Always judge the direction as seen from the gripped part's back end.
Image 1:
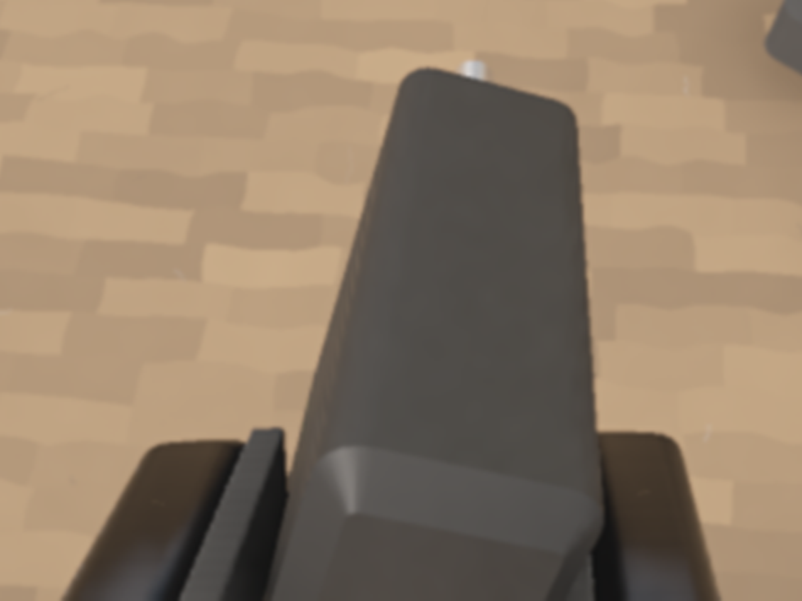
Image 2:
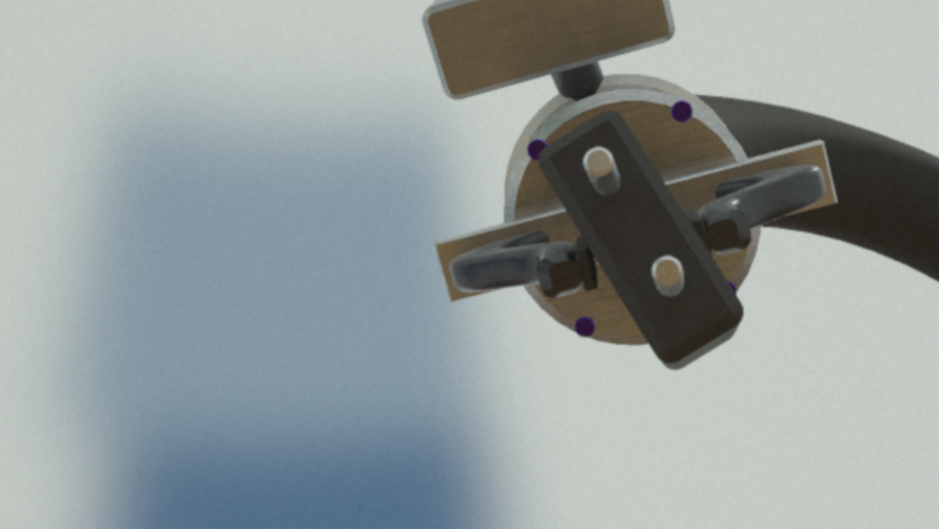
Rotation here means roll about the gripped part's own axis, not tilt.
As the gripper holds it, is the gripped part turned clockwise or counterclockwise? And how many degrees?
Clockwise, 17°
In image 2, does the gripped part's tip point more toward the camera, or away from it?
Toward
